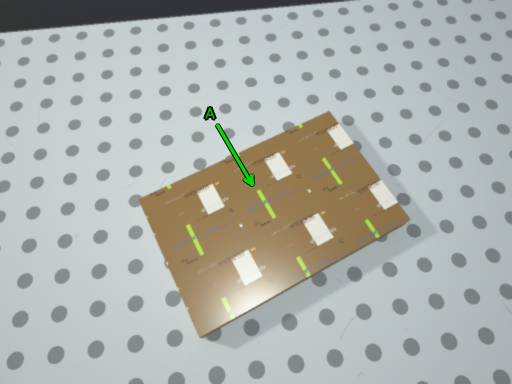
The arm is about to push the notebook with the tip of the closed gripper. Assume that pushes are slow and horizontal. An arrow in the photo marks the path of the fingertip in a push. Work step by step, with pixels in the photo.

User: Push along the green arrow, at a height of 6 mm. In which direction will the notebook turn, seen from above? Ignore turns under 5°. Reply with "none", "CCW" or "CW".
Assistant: Center of mass: (272, 212)
Path: (217, 125) to (252, 184)
Looking along the push, its line passes 2 mm right of the center of mass.
That leaves almost no lever to turn it.
Answer: none
